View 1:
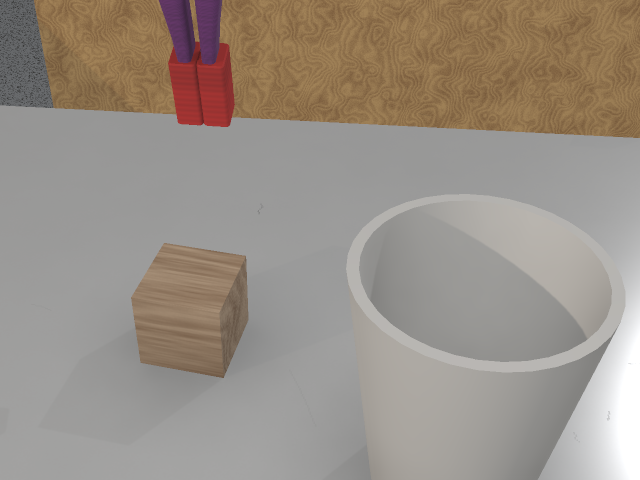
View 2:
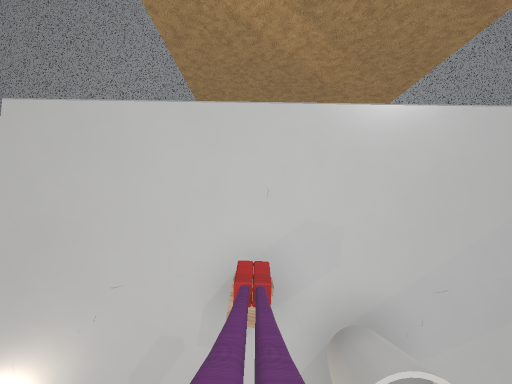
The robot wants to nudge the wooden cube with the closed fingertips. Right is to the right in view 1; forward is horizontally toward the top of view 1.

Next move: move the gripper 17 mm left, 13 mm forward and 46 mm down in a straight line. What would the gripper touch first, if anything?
Nothing
